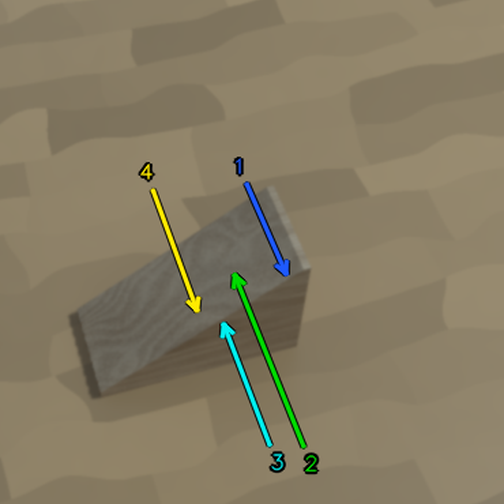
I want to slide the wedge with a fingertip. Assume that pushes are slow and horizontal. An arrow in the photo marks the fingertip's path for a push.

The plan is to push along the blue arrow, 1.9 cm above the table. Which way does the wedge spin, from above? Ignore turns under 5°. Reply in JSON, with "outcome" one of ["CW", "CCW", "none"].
{"outcome": "CW"}
